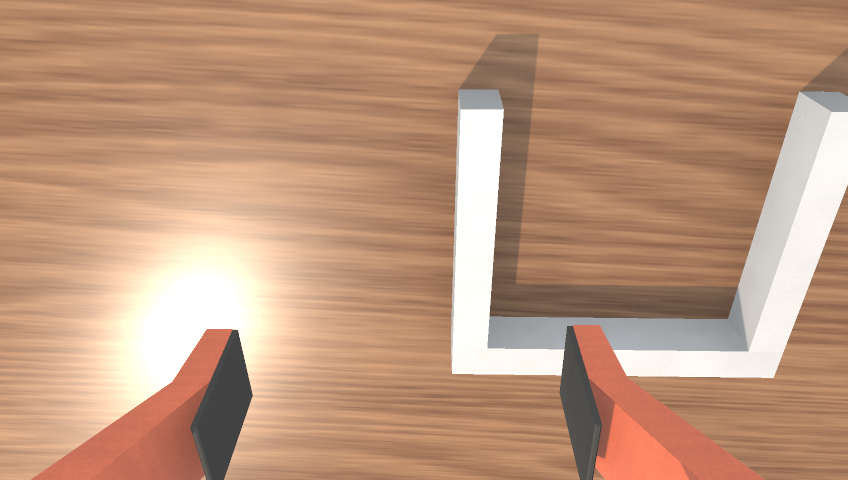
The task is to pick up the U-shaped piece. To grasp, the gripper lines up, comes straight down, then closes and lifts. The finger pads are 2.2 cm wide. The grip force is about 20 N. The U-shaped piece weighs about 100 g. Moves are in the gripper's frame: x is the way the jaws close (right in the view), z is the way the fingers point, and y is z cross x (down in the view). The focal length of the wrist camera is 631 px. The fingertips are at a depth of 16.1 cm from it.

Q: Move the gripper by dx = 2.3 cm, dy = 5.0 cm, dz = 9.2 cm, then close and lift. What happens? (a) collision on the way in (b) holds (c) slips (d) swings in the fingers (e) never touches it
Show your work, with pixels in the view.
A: Open fingertips: (377, 303) and (570, 301)
Their height above the table: 1.4 cm
Way in: clear.
The fingers overlap it by 0.8 cm from their tips.
Width at the pads: 1.4 cm
Once gripped, the pads press on it head-on.
Weight: about 100 g
Center of mass: (622, 279), 6.3 cm horizontally from the middle of where it's gripped
The pads can hold that.
Answer: b

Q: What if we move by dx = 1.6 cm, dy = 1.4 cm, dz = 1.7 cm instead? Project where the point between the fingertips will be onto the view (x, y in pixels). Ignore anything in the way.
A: (464, 356)

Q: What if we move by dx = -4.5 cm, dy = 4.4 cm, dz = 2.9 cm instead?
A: (277, 403)

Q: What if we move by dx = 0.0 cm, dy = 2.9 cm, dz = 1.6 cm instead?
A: (409, 398)

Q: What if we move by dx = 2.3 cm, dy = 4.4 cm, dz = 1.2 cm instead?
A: (487, 444)
